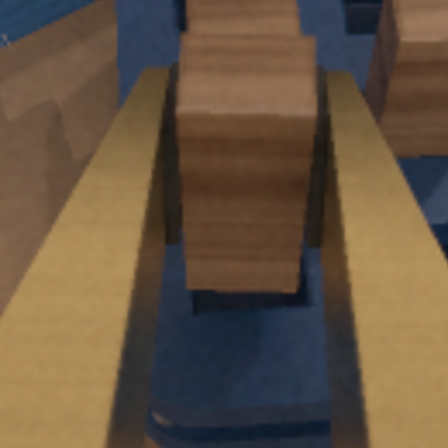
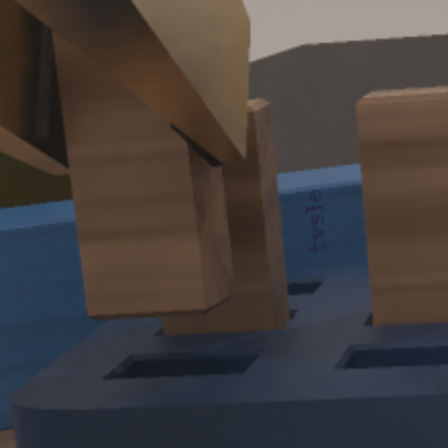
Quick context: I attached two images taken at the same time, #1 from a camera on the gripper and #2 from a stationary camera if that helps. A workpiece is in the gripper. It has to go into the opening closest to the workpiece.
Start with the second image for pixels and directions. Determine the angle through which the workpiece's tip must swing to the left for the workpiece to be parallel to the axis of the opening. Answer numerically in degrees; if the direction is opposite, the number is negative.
0.8

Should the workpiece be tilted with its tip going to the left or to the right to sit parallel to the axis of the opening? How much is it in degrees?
left, 0.8°

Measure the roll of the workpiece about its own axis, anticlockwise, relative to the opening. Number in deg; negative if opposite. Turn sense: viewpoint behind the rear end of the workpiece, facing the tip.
-6.0

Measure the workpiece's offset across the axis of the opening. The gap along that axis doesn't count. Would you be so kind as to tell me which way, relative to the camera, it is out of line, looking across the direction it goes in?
Toward the camera

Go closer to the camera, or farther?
Farther.

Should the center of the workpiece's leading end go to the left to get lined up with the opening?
no

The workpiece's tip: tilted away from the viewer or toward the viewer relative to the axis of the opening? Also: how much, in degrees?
toward, 1.8°

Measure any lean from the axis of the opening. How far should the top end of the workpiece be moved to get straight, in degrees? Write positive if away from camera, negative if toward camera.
-1.8°
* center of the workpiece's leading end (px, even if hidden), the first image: (242, 258)
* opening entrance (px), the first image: (250, 268)
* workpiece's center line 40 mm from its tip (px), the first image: (246, 91)
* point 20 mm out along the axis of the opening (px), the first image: (256, 202)
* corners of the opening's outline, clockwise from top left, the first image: (192, 235), (300, 229), (310, 303), (197, 310)
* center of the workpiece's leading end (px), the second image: (163, 310)
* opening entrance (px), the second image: (185, 363)
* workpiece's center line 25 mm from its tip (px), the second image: (139, 104)
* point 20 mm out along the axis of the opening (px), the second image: (168, 203)
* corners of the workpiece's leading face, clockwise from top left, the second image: (97, 320), (126, 306), (228, 300), (203, 314)
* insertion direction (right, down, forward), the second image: [0.08, 0.97, 0.21]
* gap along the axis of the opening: 7.2 mm
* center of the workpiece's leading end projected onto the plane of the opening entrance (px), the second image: (169, 367)
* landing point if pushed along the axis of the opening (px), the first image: (240, 280)

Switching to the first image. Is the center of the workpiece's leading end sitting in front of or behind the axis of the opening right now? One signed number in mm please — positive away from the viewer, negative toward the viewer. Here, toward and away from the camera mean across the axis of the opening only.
-2.0
